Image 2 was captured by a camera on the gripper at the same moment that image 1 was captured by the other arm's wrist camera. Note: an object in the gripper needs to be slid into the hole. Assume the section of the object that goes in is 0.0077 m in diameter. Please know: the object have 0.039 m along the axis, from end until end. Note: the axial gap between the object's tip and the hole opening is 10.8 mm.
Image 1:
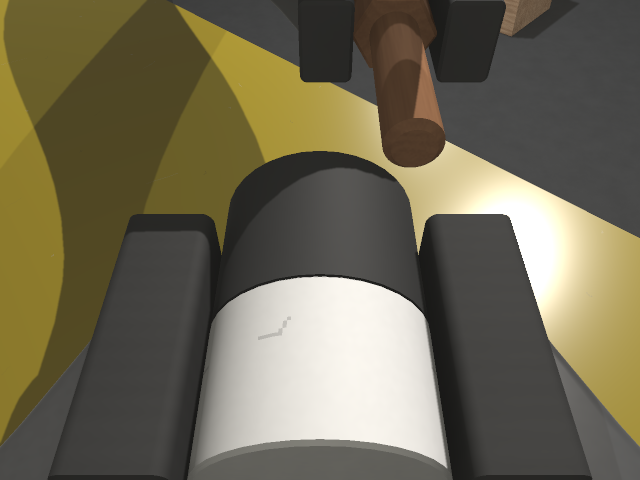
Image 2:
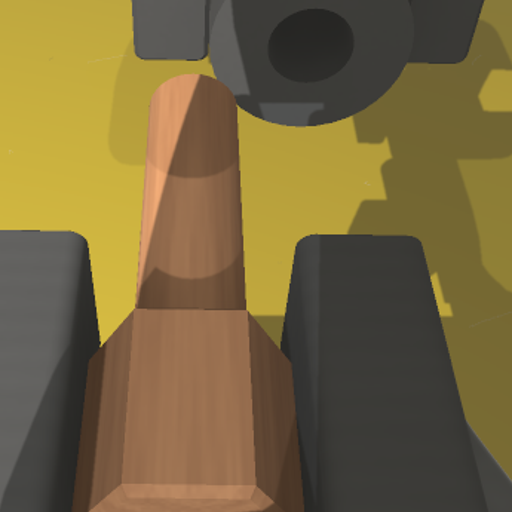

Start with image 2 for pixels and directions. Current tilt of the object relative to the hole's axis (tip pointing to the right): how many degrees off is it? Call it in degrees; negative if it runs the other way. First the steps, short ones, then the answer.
Tip at (193, 103)
30 mm back along its center line: (189, 397)
If it were straight, that would be at (189, 396)
The difference has a component of 0.1 px to the right
At about 15.77 px/mm, that's 0.1 / 15.77 = 0.0 mm
Its rear end leans asin(0.0 / 30) = 0° that way
Answer: 0
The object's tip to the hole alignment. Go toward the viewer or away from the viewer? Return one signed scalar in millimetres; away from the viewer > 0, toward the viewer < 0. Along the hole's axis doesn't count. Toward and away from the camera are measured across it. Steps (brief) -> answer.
Image 2: tip at (193, 103), hole at (310, 47)
Image 1: tip at (414, 149), hole at (319, 221)
Let g be the gap along the axis, d the offset away from image 2's camera, and s the offset to the right in image 2
s ≈ -11.2 mm
In image 2 it looks 2.8 mm out along the axis: 0.56 g + 0.82 d + 0.1 s = 2.8
In image 1 it looks 8.8 mm out along the axis: 0.73 g - 0.68 d + 0.09 s = 8.8
Solving: g = 10.9 mm, d = -2.7 mm
Answer: +2.7
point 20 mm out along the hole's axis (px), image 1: (319, 111)
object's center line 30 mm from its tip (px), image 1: (392, 26)
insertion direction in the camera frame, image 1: [0.00, 0.76, -0.66]
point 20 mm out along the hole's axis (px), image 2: (332, 186)
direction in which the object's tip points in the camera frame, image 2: [0.01, -0.74, 0.67]
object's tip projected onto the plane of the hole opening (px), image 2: (194, 34)
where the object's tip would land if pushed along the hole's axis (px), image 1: (426, 213)
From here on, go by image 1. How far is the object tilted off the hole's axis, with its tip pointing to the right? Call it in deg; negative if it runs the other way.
0
